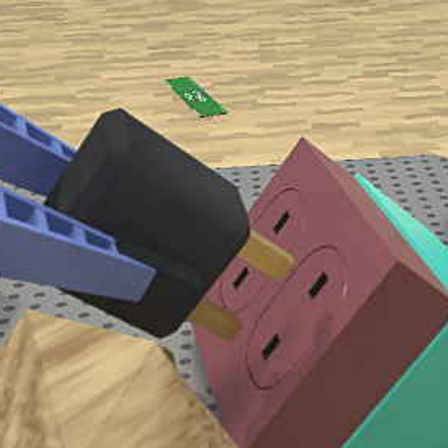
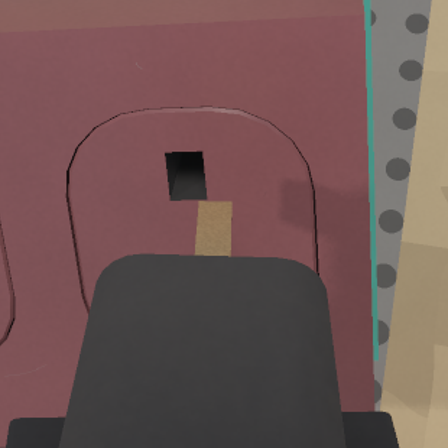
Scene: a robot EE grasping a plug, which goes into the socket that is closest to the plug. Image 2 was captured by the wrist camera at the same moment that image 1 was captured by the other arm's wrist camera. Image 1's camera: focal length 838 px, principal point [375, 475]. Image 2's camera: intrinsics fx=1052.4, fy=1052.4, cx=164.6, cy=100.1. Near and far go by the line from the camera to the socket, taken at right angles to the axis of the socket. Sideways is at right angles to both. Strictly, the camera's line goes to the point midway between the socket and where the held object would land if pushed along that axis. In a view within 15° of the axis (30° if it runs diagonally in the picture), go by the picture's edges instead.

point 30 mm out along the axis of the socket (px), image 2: [164, 389]
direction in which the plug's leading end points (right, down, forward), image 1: [0.69, 0.32, 0.65]
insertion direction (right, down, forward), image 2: [0.13, -0.41, 0.90]
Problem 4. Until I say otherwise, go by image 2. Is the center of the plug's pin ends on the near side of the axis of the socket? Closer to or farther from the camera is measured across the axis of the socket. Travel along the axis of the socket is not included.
yes
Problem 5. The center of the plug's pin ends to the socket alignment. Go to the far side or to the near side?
far side
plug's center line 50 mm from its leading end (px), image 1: [88, 199]
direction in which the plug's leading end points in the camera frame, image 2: [0.07, -0.41, 0.91]
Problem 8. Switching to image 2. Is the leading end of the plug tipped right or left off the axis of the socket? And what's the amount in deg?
left, 4 degrees
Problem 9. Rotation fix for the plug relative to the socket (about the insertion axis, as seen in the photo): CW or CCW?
CCW
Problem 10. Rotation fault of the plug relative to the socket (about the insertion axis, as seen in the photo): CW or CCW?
CW
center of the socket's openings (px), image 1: [294, 317]
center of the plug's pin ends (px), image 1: [261, 300]
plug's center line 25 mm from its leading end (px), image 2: [208, 434]
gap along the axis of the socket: 1.26 cm
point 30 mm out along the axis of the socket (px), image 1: [203, 261]
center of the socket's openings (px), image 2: [193, 246]
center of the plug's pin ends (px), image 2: [214, 296]
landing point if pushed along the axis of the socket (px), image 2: [222, 243]
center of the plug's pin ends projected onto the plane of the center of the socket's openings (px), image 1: [298, 323]
